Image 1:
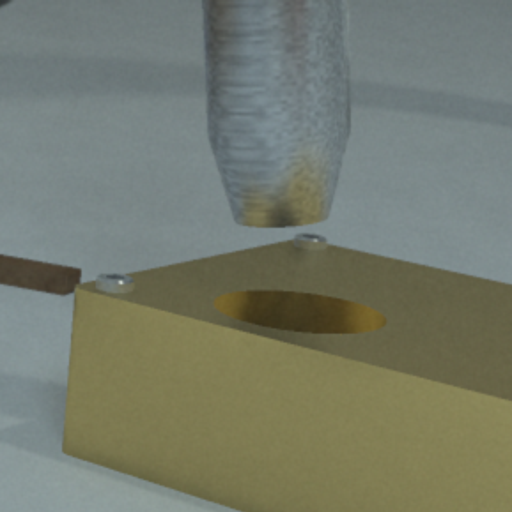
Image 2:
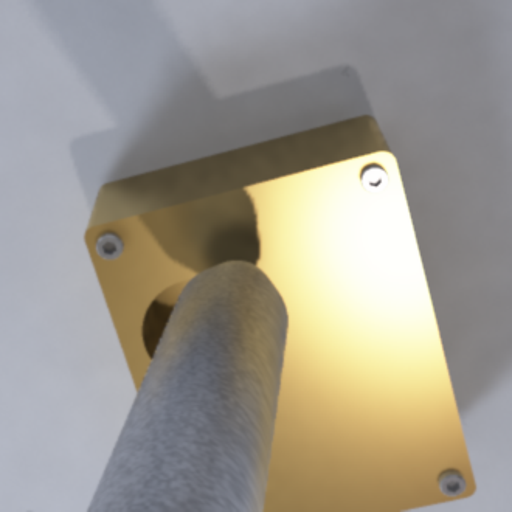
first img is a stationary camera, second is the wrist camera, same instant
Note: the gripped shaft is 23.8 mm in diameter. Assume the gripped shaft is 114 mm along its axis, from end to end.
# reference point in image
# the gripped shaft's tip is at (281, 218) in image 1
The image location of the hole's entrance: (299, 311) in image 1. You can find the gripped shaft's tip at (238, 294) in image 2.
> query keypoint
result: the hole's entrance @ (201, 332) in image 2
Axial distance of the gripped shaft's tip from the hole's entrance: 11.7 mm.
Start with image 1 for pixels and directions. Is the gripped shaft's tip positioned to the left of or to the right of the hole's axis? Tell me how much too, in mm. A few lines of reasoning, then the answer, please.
Tip at (281, 218), hole at (299, 311)
Gap along the axis ≈ 11.7 mm
Pushed straight in, it lands at (273, 285)
Its miss has a component of 29.3 px to the left
Scale that way ≈ 5.97 px/mm
Offset = 29.3 / 5.97 = 4.9 mm
Answer: 4.9 mm left
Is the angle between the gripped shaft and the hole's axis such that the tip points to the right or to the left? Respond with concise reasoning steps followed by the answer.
Tip at (281, 218)
30 mm back along its center line: (276, 37)
If it were straight, that would be at (303, 38)
The difference has a component of 26.8 px to the left
At about 6.09 px/mm, that's 26.8 / 6.09 = 4.4 mm
Its back end leans asin(4.4 / 30) = 8° that way, so its tip points to the right
Answer: Right
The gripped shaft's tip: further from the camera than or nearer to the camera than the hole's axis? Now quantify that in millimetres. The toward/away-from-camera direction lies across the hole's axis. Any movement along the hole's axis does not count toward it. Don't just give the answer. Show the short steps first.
Image 1: tip at (281, 218), hole at (299, 311)
Image 2: tip at (238, 294), hole at (201, 332)
Let g be the gap along the axis, d the offset away from image 1's camera, and s the offset to the right in image 1
s ≈ -4.9 mm
In image 1 it looks 15.3 mm out along the axis: 0.97 g + 0.23 d = 15.3
In image 2 it looks -8.7 mm out along the axis: 0.48 g - 0.66 d + 0.58 s = -8.7
Solving: g = 11.7 mm, d = 17.4 mm
Answer: 17.4 mm further
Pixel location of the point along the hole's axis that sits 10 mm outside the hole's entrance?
(307, 251)
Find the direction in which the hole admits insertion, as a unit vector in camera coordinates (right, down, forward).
[-0.08, 0.93, 0.35]
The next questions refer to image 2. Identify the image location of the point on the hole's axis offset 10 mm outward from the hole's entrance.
(200, 354)
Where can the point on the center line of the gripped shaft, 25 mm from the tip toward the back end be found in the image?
(225, 340)
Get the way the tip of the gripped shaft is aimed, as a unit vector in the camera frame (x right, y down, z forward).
[0.18, -0.21, 0.96]
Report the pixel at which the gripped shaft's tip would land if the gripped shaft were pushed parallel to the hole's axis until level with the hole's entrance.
(237, 272)
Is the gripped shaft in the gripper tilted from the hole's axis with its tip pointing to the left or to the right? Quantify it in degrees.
7° right
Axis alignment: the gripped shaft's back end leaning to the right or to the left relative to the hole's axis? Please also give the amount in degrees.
7° left
